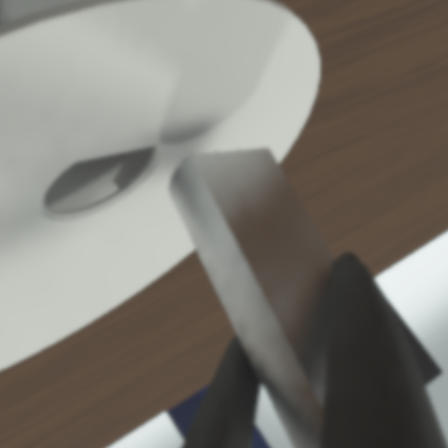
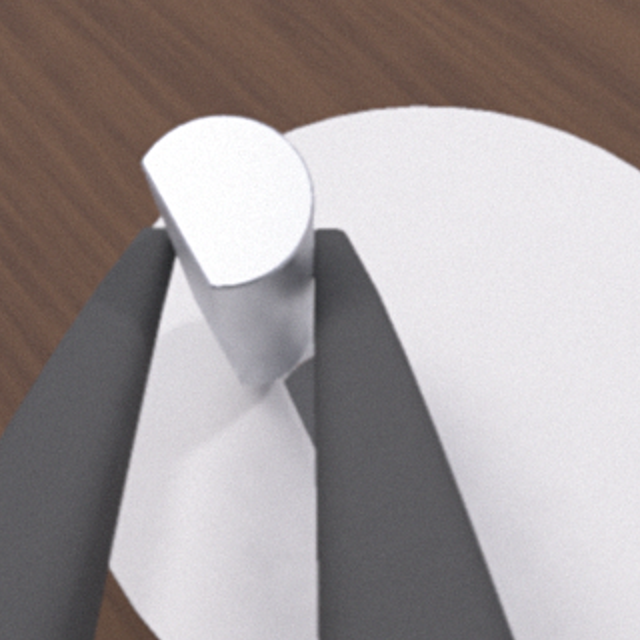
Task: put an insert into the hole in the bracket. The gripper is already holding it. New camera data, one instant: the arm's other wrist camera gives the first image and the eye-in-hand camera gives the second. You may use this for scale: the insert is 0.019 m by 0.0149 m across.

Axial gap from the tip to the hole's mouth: 8 mm
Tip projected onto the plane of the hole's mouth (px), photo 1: [193, 133]

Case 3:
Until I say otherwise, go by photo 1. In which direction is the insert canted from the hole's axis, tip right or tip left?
Right

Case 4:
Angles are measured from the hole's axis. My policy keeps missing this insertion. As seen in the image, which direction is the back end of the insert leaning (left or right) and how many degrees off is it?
Left, 7 degrees

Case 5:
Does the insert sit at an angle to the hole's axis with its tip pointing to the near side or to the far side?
Far side

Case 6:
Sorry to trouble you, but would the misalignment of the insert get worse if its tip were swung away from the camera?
Yes

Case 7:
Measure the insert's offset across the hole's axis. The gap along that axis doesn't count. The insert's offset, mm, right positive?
17 mm

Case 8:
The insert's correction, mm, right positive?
-17 mm
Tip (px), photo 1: [219, 170]
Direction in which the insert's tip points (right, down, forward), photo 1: [-0.48, -0.76, 0.45]
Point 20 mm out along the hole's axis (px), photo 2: [338, 355]

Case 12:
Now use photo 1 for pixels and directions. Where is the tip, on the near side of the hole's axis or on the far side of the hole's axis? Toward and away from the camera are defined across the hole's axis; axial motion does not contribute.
Far side

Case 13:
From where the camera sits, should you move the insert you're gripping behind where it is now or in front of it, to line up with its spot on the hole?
In front
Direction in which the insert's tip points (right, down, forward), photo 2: [0.00, 0.47, 0.88]
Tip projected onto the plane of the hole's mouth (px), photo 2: [253, 349]
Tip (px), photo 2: [249, 326]
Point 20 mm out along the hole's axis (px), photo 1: [168, 274]

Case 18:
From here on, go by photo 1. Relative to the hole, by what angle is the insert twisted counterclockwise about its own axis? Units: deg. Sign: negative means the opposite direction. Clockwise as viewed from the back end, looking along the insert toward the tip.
7
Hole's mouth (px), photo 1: [104, 179]
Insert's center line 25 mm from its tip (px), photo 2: [238, 280]
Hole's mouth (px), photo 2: [339, 407]

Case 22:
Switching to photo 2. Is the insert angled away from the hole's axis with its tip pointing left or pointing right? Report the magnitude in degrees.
1 degree left

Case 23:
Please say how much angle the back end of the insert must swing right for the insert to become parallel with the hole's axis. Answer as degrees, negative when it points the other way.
-1
